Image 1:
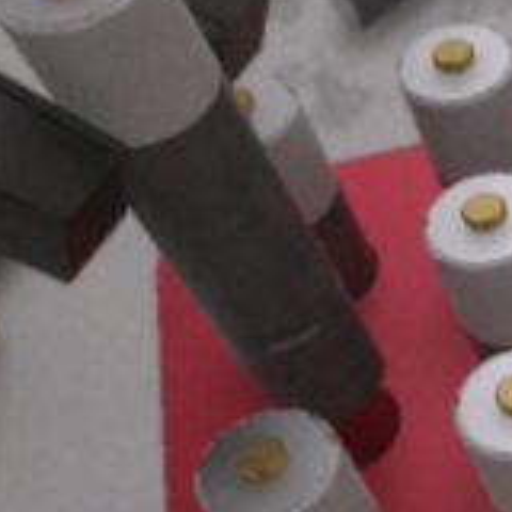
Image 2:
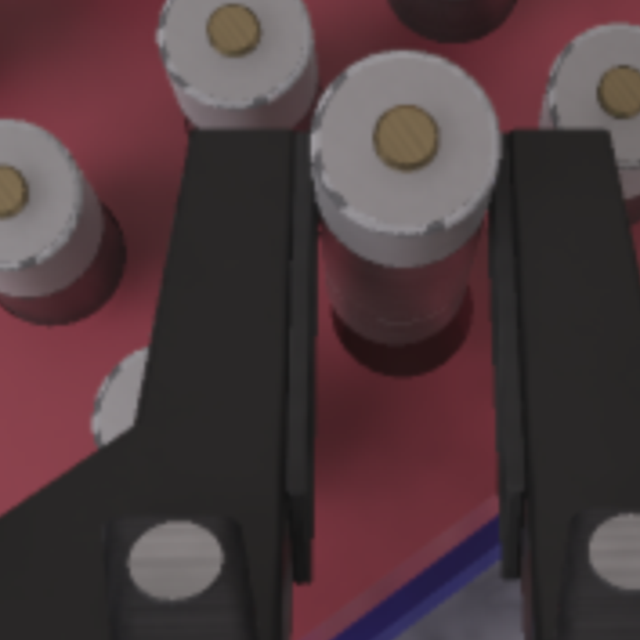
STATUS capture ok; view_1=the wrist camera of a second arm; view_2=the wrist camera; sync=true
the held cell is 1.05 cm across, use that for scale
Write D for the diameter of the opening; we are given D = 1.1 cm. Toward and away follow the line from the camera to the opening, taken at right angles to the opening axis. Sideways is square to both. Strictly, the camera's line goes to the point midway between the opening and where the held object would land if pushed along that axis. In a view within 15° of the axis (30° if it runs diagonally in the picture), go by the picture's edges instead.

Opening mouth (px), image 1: (341, 427)
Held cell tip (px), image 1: (326, 379)
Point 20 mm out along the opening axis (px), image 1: (256, 285)
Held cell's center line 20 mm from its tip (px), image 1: (229, 226)
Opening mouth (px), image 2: (402, 307)
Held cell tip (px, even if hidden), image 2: (396, 276)
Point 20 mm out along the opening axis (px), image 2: (401, 258)
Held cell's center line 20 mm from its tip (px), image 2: (400, 224)
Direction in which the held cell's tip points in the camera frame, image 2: [-0.12, 0.11, 0.99]
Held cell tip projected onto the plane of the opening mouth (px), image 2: (396, 293)
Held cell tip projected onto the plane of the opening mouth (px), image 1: (354, 426)
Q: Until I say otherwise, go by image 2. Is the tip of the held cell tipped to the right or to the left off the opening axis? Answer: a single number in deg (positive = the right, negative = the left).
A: -1
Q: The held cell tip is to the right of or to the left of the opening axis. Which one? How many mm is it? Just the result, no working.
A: Left, 0.4 mm
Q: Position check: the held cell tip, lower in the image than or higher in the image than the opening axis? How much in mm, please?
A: Higher, 1.1 mm
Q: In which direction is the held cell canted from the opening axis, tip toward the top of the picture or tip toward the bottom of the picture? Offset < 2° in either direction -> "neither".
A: neither
